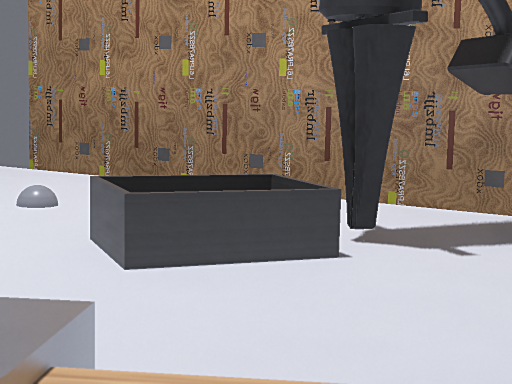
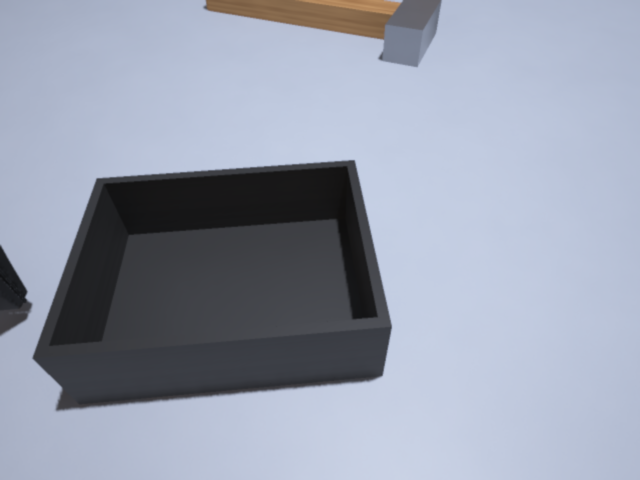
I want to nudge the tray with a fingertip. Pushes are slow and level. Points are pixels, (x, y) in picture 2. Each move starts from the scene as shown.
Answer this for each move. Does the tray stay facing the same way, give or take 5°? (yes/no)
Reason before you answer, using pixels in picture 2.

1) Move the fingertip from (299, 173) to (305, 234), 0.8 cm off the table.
Center of mass: (232, 278)
Looking along the push, its line passes 3.3 cm left of the center of mass.
Pushing on the left turns it clockwise.
Answer: no

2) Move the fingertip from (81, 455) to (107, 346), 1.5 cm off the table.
Center of mass: (232, 278)
Looking along the push, its line passes 4.5 cm left of the center of mass.
Pushing on the left turns it clockwise.
Answer: no

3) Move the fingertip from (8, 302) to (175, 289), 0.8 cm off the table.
Center of mass: (232, 278)
Looking along the push, its line passes 0.1 cm left of the center of mass.
That leaves almost no lever to turn it.
Answer: yes

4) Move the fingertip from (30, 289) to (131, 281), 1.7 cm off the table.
Center of mass: (232, 278)
The line of the push goes through the center of mass.
That leaves almost no lever to turn it.
Answer: yes

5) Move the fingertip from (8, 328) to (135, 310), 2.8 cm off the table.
Center of mass: (232, 278)
Looking along the push, its line passes 2.0 cm right of the center of mass.
Pushing on the right turns it counterclockwise.
Answer: no

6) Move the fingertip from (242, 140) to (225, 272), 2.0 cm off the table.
Center of mass: (232, 278)
Looking along the push, its line passes 0.2 cm right of the center of mass.
That leaves almost no lever to turn it.
Answer: yes

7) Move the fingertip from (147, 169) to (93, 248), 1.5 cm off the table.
Center of mass: (232, 278)
Looking along the push, its line passes 6.7 cm right of the center of mass.
Pushing on the right turns it counterclockwise.
Answer: no

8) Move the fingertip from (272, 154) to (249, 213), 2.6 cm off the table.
Center of mass: (232, 278)
Looking along the push, its line passes 0.2 cm left of the center of mass.
That leaves almost no lever to turn it.
Answer: yes
